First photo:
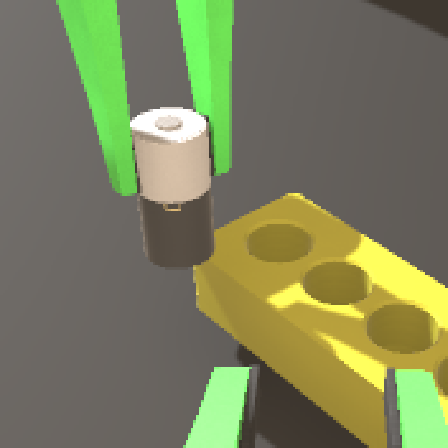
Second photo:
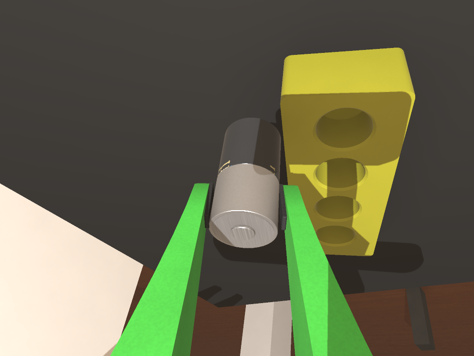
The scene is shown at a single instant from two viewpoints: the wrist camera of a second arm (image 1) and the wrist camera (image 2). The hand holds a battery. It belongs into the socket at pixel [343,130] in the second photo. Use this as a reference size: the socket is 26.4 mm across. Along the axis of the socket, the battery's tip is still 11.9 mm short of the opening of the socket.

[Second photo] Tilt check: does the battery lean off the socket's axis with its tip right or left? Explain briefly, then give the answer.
Tip at [252, 138]
50 mm back along its center line: [242, 231]
If it were straight, that would be at [238, 233]
The difference has a component of 4.8 px right
At about 2.63 px/mm, that's 4.8 / 2.63 = 1.8 mm
Its back end leans asin(1.8 / 50) = 2° that way, so its tip points left
Final answer: Left
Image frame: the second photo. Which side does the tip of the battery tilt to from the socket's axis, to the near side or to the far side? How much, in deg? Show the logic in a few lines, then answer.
Tip at [252, 138]
50 mm back along its center line: [242, 231]
If it were straight, that would be at [238, 233]
The difference has a component of 2.7 px to the near side
At about 1.36 px/mm, that's 2.7 / 1.36 = 2.0 mm
Its back end leans asin(2.0 / 50) = 2° that way, so its tip points to the far side
Final answer: Far side, 2°
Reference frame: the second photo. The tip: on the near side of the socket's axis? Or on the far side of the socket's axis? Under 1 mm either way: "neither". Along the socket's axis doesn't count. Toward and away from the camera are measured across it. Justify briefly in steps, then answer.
The second photo: tip at [252, 138], socket at [343, 130]
The first photo: tip at [180, 249], socket at [279, 240]
Let g be the gap along the axis, d the offset away from the second photo's camera, and s the offset to the right in the second photo
s ≈ -42.0 mm
In the second photo it looks -0.5 mm out along the axis: 0.7 g + 0.7 d + 0.12 s = -0.5
In the first photo it looks -3.0 mm out along the axis: 0.8 g - 0.48 d + 0.36 s = -3.0
Solving: g = 11.9 mm, d = -5.4 mm
Final answer: Near side
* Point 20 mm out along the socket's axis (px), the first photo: [278, 198]
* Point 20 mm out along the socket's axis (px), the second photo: [346, 162]
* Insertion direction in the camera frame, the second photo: [0.13, -0.78, 0.61]
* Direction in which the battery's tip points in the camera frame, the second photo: [0.10, -0.76, 0.64]
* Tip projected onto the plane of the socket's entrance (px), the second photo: [255, 121]
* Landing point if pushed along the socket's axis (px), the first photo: [182, 274]
